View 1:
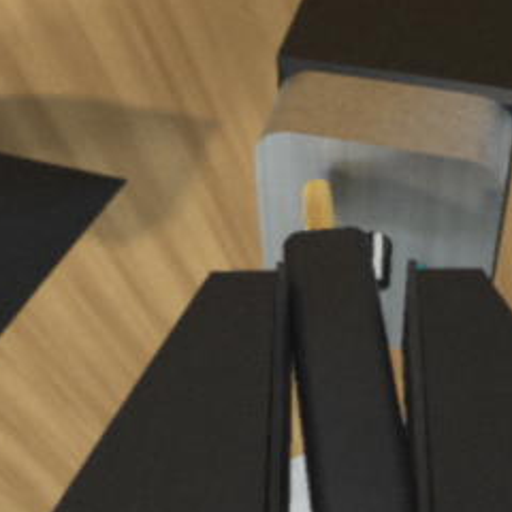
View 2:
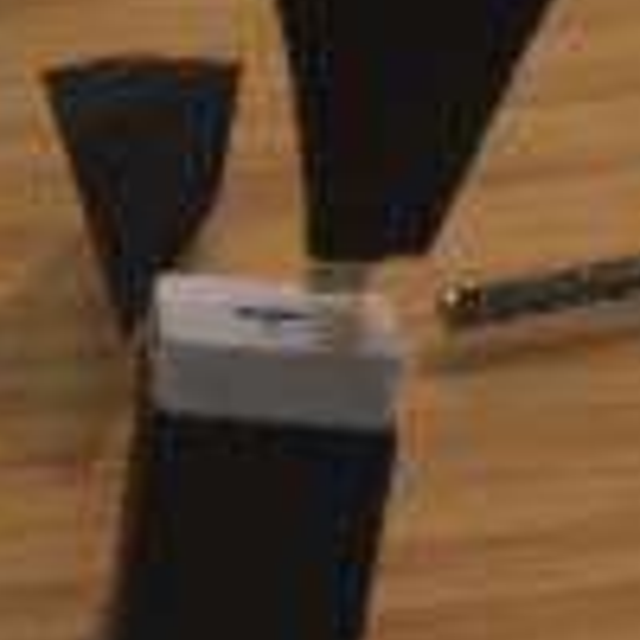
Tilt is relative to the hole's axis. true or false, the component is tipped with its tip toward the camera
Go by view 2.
false
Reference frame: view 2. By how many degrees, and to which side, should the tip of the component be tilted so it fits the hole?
3° to the right
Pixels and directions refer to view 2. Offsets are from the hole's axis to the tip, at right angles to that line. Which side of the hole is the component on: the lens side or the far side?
the far side
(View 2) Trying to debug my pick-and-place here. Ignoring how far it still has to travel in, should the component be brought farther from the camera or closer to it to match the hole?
Closer
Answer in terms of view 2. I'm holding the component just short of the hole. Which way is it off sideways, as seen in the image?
Right.
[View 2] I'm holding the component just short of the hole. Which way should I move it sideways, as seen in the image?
Left.
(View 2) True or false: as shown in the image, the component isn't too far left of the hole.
True
